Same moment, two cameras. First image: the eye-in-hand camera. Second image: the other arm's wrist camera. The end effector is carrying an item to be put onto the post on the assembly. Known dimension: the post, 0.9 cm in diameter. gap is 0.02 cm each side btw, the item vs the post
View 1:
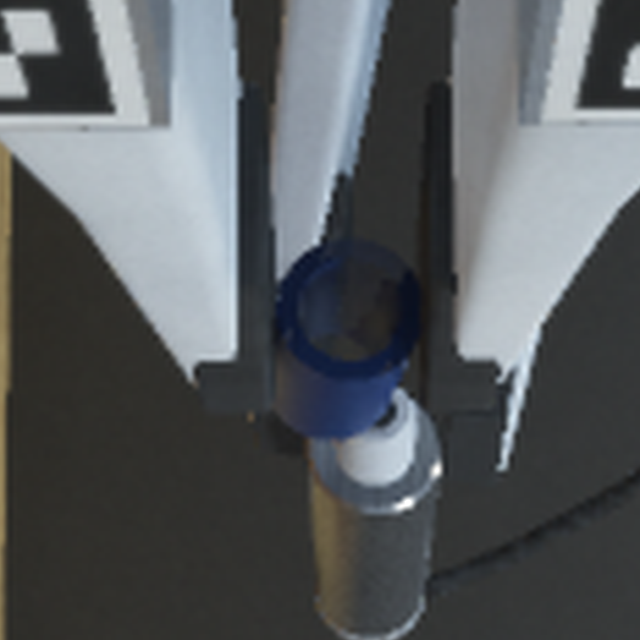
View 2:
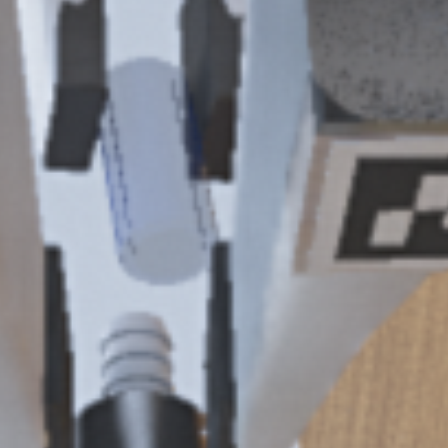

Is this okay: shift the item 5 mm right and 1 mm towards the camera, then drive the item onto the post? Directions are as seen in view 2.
No. That move goes the wrong way. Tilt the item's back end 6 degrees right and 7 degrees towards the camera, pivoting on its leading end. Shift the item 5 mm left and 1 mm towards the camera. Then guide it straight on.
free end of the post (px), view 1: (376, 410)
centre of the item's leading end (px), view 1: (330, 378)
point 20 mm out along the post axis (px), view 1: (378, 344)
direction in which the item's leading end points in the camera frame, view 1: [-0.05, 0.23, 0.97]
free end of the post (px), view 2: (135, 326)
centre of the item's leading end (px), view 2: (169, 253)
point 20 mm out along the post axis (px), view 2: (130, 192)
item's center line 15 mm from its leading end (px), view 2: (154, 167)
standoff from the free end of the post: 11 mm
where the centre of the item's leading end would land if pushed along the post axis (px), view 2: (173, 330)
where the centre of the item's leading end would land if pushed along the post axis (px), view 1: (331, 414)
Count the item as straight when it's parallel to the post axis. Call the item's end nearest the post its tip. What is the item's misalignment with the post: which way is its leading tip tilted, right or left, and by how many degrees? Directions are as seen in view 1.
Left, 4 degrees
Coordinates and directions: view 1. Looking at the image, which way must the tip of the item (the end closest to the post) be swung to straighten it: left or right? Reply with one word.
right
